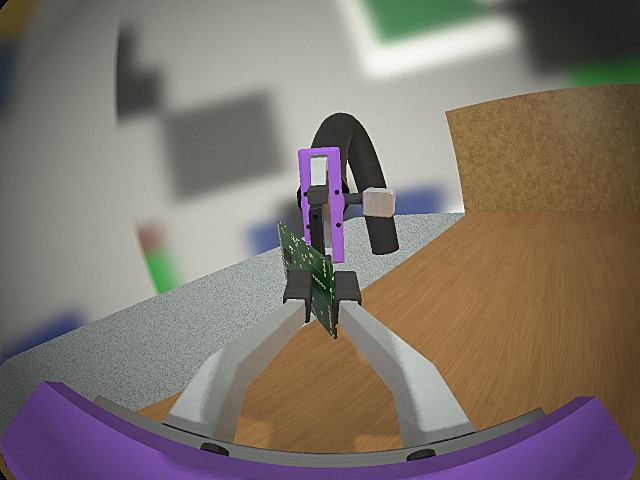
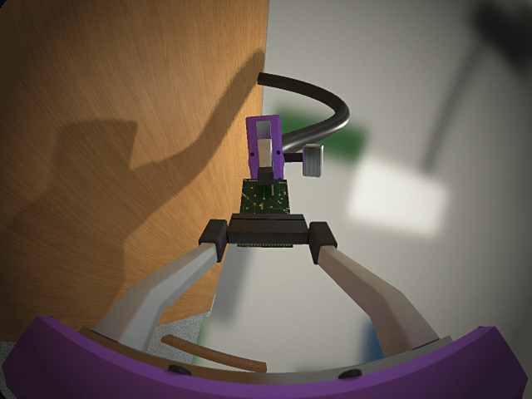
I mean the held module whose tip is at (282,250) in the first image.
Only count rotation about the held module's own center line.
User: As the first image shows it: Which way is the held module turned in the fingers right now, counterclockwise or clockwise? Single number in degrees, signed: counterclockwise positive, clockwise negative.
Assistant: +7

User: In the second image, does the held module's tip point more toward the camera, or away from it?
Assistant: Toward

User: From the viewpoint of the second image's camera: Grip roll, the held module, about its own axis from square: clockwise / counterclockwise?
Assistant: Clockwise
